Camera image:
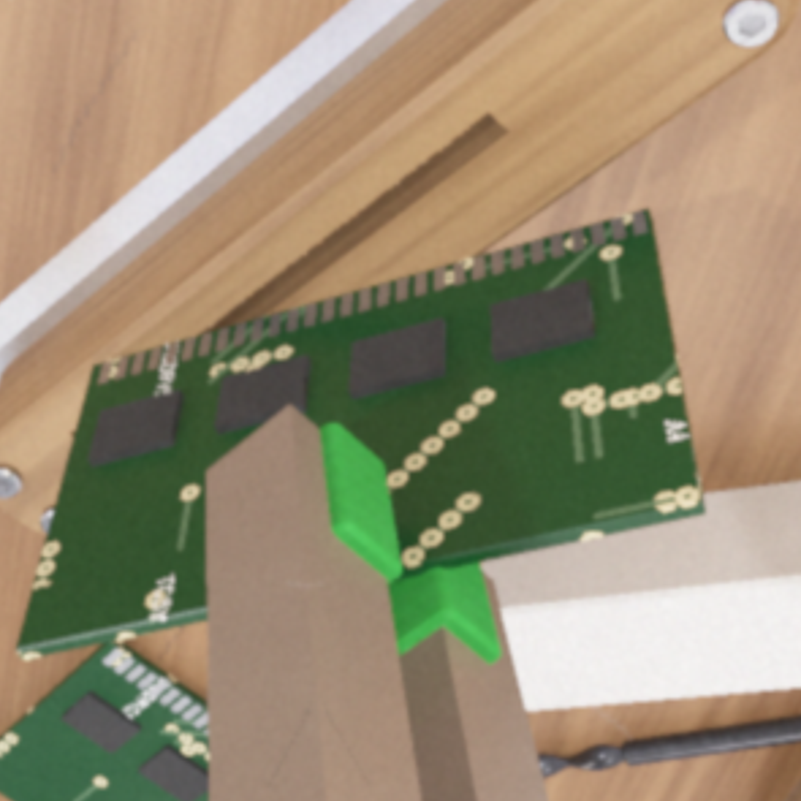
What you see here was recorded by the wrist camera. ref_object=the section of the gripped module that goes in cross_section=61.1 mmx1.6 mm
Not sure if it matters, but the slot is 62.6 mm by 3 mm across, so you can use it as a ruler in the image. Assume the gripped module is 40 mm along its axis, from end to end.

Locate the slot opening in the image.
(268, 296)
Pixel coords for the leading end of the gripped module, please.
(355, 295)
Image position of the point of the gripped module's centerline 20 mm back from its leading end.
(346, 426)
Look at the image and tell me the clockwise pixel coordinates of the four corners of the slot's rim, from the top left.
(68, 433), (488, 111), (509, 131), (88, 448)
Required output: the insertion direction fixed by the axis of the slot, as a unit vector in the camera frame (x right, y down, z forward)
[0.12, -0.60, 0.79]
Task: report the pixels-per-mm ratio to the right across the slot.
9.6
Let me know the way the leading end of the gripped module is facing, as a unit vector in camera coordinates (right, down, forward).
[0.12, -0.60, 0.79]
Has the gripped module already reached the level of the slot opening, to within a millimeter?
Yes
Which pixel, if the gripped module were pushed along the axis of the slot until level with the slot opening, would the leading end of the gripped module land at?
(355, 295)
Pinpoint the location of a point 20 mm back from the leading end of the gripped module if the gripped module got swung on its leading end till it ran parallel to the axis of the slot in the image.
(346, 426)
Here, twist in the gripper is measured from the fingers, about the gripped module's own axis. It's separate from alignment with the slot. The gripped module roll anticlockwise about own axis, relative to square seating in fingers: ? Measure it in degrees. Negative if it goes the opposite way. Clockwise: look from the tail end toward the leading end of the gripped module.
-20
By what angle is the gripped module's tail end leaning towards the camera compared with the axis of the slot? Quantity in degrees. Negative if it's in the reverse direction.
0
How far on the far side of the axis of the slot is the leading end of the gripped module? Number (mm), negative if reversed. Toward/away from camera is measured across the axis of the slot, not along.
-1.5
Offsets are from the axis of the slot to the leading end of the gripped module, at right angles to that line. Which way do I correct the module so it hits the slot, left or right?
left
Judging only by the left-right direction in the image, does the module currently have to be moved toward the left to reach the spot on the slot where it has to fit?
Yes
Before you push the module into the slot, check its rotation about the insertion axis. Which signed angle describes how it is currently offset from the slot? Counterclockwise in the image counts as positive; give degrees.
-22°
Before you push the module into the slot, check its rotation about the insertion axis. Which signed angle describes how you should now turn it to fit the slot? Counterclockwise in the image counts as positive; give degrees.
+22°
